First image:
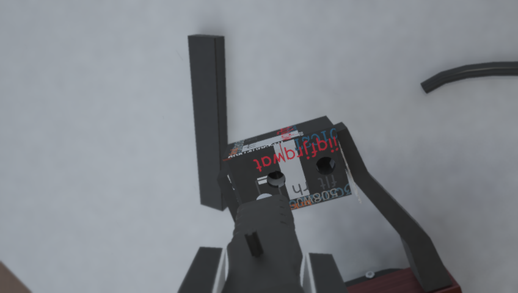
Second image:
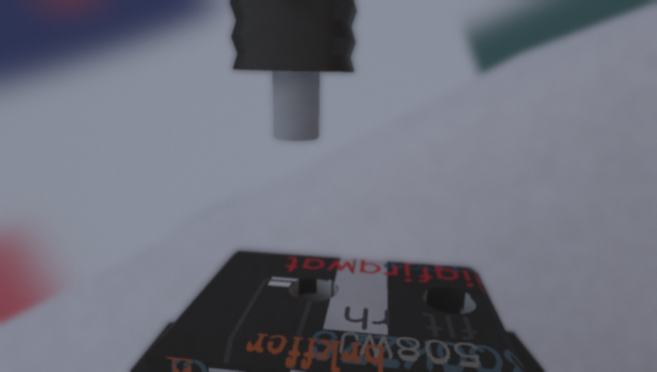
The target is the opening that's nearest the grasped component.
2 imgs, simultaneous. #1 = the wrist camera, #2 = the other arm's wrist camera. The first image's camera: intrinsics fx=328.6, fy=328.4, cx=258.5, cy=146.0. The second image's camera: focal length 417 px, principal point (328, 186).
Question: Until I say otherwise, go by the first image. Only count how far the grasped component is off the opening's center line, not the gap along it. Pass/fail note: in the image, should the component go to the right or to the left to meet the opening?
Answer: To the right
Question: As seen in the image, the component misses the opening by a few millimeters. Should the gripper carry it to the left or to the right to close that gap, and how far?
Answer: To the right, 3.7 mm
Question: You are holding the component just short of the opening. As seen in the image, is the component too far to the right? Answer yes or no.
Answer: No
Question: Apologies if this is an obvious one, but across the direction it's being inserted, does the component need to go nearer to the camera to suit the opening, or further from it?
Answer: further
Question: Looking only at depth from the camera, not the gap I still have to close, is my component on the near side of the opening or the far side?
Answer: It's on the near side.
